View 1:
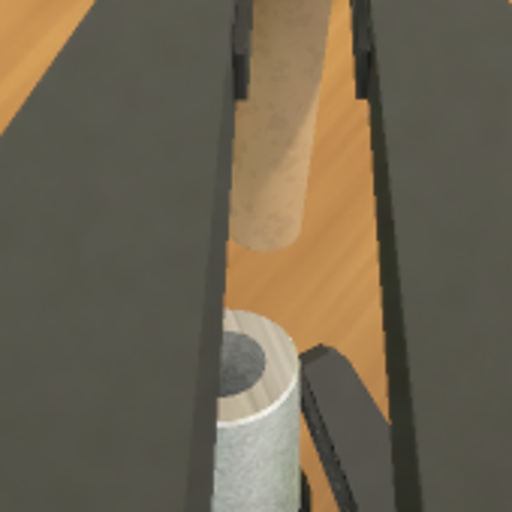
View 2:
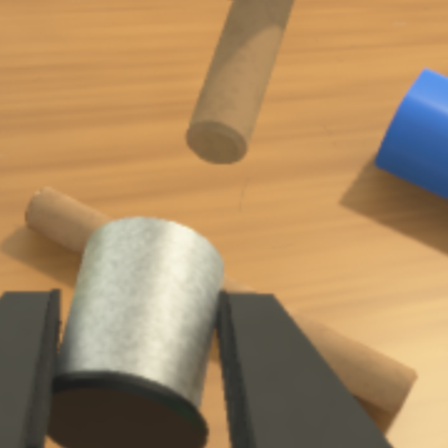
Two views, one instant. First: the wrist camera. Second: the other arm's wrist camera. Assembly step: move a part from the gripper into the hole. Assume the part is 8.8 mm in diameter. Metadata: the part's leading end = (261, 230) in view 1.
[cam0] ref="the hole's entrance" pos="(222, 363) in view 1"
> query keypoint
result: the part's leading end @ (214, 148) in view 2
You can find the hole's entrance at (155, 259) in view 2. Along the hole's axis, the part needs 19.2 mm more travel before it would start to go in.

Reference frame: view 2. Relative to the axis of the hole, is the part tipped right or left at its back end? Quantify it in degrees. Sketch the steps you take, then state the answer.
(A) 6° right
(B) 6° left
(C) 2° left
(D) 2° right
Leading end at (214, 148)
20 mm back along its center line: (249, 44)
If it were straight, that would be at (234, 46)
The difference has a component of 13.6 px right
At about 6.87 px/mm, that's 13.6 / 6.87 = 2.0 mm
Its back end leans asin(2.0 / 20) = 6° that way, so its leading end points left
Final answer: A
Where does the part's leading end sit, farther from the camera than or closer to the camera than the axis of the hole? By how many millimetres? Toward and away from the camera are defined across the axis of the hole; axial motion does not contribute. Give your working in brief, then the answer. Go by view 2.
View 2: leading end at (214, 148), hole at (155, 259)
View 1: leading end at (261, 230), hole at (222, 363)
Let g be the gap along the axis, d the offset away from view 2's camera, and s the offset to the right in view 2
s ≈ 4.6 mm
In view 2 it looks 16.6 mm out along the axis: 0.81 g - 0.58 d + 0.01 s = 16.6
In view 1 it looks 13.7 mm out along the axis: 0.7 g + 0.65 d + 0.31 s = 13.7
Solving: g = 19.2 mm, d = -1.8 mm
Final answer: 1.8 mm closer
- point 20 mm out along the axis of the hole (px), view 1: (217, 230)
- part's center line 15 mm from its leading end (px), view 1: (274, 122)
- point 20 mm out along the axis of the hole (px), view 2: (180, 144)
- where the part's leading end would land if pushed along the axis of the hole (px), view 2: (192, 259)
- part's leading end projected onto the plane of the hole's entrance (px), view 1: (264, 356)
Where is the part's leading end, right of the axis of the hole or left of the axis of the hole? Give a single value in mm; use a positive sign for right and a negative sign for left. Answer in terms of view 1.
+4.9
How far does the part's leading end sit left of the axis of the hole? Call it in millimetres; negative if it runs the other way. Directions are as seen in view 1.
-4.9
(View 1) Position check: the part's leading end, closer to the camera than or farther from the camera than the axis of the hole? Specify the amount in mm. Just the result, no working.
0.6 mm farther
